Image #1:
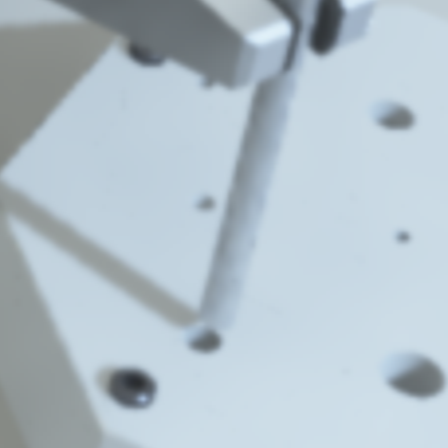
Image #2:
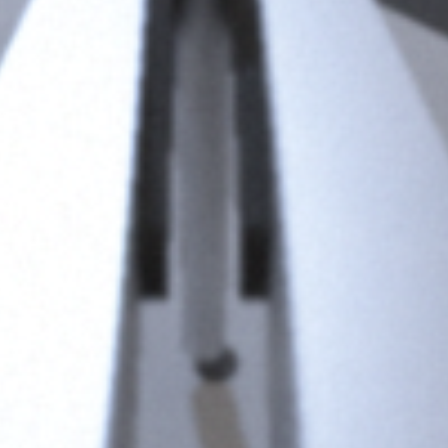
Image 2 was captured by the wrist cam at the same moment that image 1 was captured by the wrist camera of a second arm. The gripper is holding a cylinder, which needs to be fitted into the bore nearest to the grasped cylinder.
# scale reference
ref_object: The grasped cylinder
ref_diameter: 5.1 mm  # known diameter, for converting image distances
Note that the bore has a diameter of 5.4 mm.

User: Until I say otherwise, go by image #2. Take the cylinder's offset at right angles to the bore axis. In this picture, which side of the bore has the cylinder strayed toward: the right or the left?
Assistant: It has strayed toward the left.
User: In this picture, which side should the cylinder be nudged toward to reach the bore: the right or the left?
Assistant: It should be nudged toward the right.
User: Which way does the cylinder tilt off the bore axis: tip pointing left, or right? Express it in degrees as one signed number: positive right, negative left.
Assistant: -2
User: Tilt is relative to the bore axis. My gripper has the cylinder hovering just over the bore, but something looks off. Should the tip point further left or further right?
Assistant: Further right.
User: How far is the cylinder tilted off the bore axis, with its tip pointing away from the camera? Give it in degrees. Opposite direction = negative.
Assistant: 0
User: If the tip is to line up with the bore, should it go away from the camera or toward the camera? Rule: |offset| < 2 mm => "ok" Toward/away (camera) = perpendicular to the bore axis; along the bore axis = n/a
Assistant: ok
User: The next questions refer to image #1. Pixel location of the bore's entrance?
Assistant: [201, 338]
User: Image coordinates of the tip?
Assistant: [216, 318]
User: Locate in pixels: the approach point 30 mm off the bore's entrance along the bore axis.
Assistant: [249, 169]
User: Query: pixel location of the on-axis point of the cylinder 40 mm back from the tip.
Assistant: [274, 89]
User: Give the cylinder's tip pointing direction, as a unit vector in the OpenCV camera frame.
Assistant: [-0.12, 0.77, 0.63]
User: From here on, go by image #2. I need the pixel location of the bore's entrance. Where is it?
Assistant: [216, 363]
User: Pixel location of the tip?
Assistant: [203, 343]
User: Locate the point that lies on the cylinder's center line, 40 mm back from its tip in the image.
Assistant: [203, 83]
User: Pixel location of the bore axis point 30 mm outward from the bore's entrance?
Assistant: [208, 190]
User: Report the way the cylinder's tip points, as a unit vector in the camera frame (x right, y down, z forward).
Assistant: [0.10, 0.77, 0.63]
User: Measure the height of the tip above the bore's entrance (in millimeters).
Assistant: 3.6 mm
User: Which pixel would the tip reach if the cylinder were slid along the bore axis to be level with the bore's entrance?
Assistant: [204, 360]
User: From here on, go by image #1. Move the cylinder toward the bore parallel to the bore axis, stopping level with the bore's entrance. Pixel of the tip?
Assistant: [211, 337]
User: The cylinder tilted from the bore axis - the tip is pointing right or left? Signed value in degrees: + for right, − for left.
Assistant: 1
